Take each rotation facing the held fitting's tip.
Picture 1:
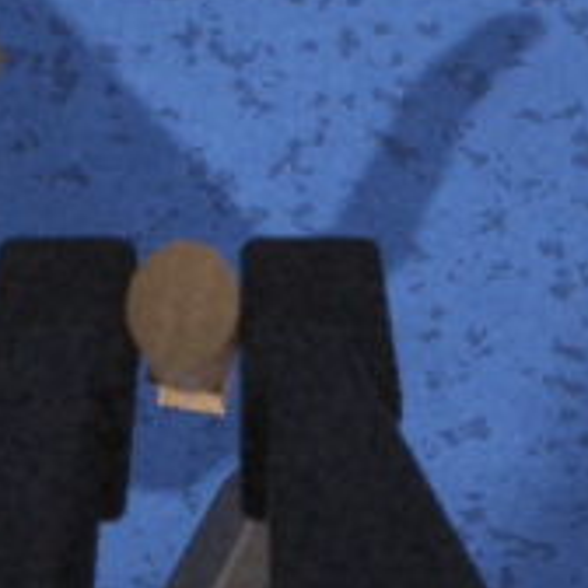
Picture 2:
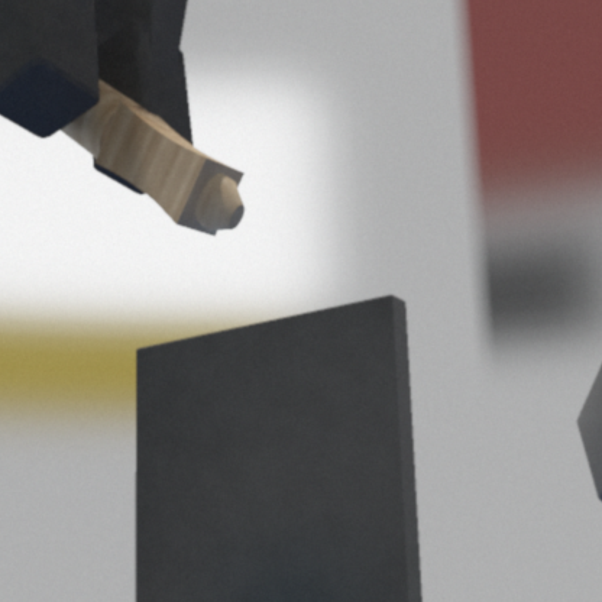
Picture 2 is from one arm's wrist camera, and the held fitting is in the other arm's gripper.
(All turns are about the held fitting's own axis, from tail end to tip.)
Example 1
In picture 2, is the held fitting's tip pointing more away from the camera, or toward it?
Toward

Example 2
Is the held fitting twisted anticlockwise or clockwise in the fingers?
Anticlockwise
